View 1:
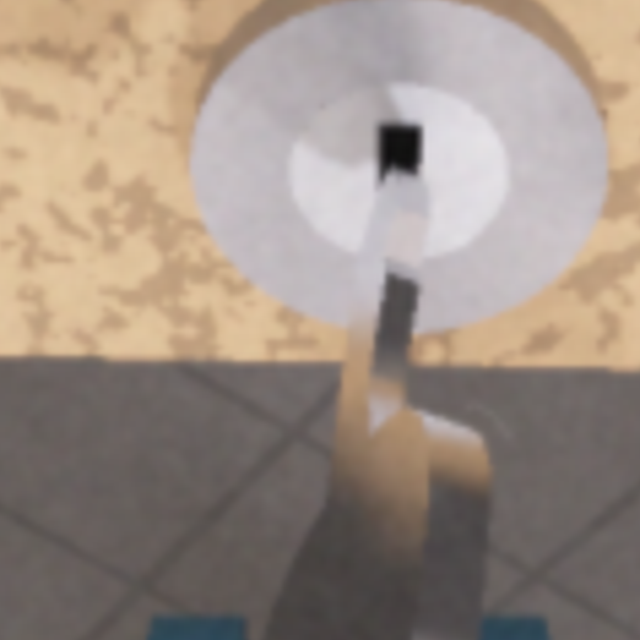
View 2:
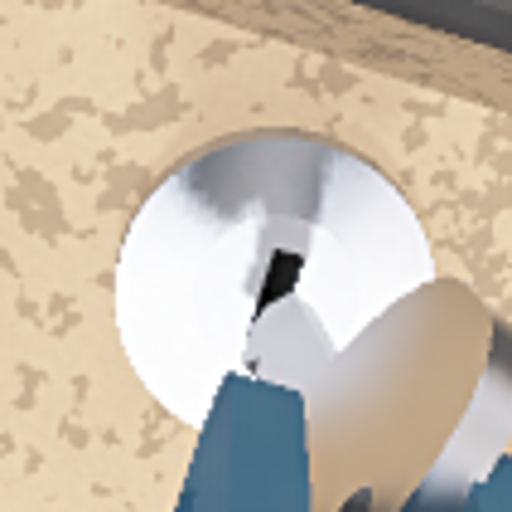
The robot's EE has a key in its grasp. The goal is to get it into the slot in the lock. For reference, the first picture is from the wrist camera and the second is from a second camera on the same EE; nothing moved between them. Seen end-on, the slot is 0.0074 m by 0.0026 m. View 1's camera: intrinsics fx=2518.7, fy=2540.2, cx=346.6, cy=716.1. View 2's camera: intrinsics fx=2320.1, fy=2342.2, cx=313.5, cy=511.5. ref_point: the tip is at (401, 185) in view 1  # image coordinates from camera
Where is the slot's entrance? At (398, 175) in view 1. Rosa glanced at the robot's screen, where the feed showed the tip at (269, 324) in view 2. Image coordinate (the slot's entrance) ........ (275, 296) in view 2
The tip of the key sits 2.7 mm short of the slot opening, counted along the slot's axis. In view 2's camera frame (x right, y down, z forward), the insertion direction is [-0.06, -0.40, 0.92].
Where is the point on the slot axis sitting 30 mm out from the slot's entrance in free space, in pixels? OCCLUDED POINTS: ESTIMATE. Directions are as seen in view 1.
(387, 550)
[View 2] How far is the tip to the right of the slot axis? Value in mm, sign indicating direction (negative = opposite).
-0.8
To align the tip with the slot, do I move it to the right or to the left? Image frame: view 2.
right
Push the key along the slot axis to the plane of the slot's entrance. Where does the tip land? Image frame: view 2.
(268, 313)
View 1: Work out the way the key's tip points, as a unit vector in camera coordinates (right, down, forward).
[0.09, -0.82, 0.56]
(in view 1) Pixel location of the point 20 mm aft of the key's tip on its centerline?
(370, 451)
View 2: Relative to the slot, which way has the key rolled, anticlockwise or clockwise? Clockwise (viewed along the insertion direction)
clockwise
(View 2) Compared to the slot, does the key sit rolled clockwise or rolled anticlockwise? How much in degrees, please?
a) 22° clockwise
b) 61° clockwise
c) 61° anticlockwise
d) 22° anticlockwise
a
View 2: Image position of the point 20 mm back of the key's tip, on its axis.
(307, 402)
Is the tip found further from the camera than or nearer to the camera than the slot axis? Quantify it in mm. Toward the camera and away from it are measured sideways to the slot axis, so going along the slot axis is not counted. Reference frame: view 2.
1.2 mm further
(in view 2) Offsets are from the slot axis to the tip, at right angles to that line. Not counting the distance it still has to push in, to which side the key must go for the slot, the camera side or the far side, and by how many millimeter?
To the camera side, 1.2 mm.
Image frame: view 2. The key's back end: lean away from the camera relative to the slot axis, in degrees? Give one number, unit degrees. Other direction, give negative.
-3
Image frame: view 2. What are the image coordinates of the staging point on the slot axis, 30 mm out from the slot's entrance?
(297, 442)
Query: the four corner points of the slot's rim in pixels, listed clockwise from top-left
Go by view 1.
(376, 123), (422, 123), (420, 225), (375, 224)
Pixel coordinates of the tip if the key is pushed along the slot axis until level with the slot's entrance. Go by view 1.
(402, 155)
